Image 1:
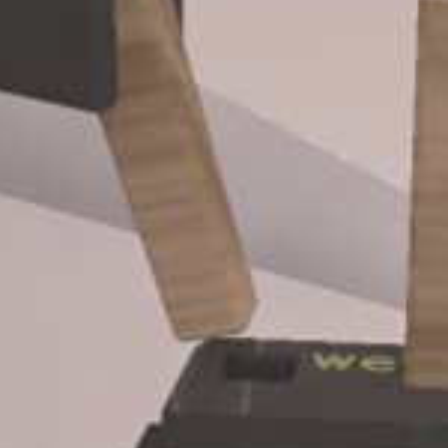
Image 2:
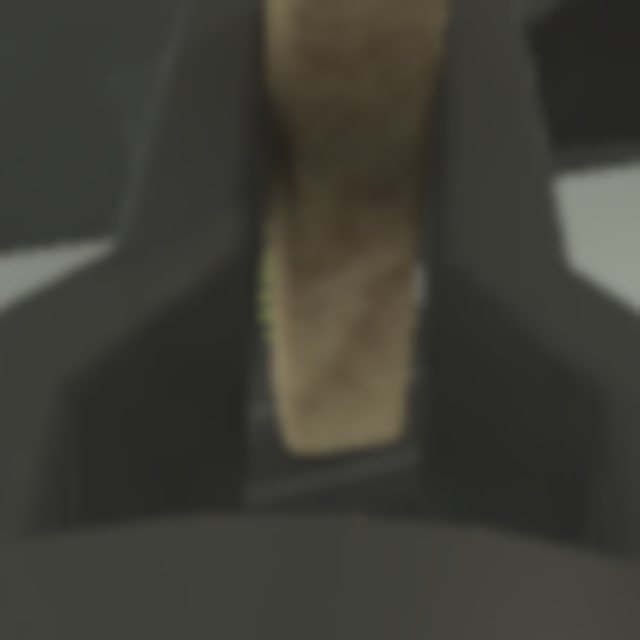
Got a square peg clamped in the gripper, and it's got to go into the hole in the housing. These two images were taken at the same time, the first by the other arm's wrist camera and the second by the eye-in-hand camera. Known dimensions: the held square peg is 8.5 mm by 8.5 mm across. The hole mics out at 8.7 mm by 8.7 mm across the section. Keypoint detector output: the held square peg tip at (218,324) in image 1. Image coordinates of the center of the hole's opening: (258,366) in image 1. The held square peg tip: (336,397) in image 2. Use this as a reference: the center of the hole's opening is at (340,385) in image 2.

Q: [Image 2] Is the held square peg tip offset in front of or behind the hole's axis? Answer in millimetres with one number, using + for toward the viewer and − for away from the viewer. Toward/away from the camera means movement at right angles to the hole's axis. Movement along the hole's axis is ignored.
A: 4.4

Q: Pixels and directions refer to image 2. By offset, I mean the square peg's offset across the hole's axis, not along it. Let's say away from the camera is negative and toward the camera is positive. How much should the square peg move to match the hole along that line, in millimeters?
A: -4.4 mm

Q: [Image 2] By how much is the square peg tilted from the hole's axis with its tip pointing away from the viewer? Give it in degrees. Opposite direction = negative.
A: 13

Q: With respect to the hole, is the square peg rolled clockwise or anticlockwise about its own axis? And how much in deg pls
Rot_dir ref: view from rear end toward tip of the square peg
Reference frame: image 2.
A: clockwise, 4°

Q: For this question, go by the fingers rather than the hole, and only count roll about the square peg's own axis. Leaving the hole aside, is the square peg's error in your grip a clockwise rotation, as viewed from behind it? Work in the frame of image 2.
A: No

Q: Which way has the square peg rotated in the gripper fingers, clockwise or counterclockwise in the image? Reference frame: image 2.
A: Counterclockwise

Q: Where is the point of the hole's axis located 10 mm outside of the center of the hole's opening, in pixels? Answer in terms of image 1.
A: (254,278)

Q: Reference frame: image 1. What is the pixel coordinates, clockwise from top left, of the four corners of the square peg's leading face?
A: (195,316), (256,306), (243,333), (179,343)

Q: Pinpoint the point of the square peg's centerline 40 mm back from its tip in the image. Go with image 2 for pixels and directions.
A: (349,90)

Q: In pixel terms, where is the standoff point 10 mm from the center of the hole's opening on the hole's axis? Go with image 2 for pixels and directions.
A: (328,300)

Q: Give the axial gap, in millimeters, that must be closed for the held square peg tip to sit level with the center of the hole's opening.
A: 4.4 mm

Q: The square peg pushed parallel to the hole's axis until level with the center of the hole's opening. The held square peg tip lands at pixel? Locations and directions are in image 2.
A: (341,433)

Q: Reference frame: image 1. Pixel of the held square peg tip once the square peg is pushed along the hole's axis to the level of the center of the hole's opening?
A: (221,361)

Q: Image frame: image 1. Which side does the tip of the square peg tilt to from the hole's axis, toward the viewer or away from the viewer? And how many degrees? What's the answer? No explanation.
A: away, 1°

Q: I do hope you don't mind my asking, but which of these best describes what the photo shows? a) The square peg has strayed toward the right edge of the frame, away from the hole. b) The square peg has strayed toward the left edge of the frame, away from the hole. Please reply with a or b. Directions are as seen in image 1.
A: b

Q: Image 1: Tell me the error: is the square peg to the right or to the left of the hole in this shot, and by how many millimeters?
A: To the left, 4.1 millimeters
